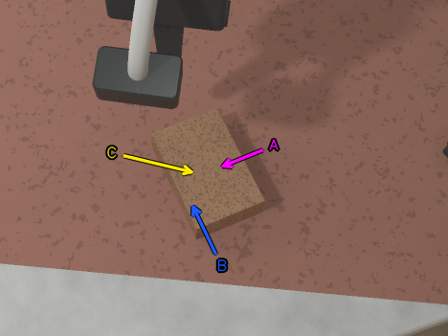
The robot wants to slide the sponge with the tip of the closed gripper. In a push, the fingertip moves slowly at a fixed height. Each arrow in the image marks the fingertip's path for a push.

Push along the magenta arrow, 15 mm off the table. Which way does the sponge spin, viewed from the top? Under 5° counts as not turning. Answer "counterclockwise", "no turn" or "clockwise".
no turn
